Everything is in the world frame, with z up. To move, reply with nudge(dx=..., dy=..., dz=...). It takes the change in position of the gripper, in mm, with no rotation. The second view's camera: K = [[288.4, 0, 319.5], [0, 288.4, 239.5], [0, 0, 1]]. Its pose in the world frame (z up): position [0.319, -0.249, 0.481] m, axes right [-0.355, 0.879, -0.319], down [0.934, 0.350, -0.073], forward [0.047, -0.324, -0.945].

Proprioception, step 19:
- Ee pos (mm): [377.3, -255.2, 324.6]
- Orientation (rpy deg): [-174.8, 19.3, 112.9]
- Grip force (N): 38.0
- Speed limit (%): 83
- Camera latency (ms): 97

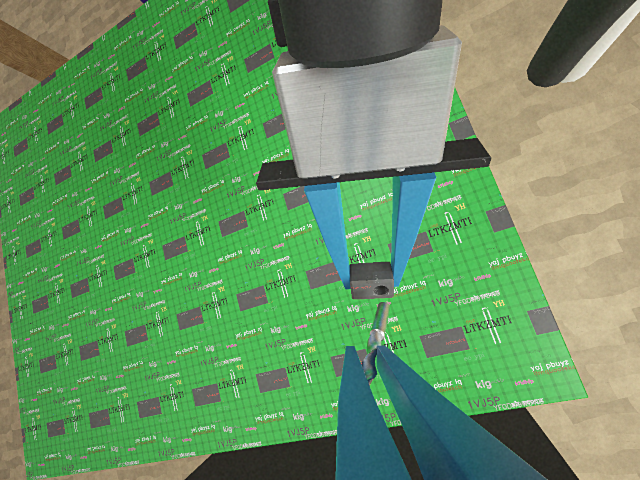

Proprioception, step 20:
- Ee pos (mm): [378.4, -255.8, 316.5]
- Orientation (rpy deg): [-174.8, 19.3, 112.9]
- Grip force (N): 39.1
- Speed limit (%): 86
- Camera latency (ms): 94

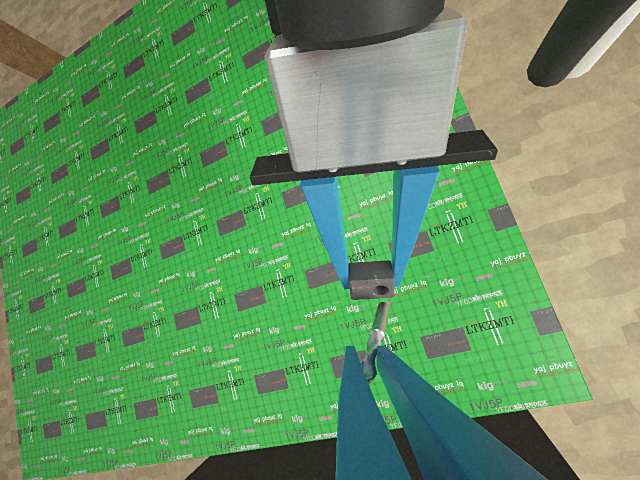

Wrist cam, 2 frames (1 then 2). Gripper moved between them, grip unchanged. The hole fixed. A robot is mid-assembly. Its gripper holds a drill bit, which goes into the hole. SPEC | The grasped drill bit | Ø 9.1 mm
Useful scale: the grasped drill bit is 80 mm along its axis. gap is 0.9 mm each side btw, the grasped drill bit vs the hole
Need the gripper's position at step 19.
[377.3, -255.2, 324.6]

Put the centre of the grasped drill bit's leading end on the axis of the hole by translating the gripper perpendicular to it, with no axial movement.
nudge(dx=-1.8, dy=-1.4, dz=2.2)
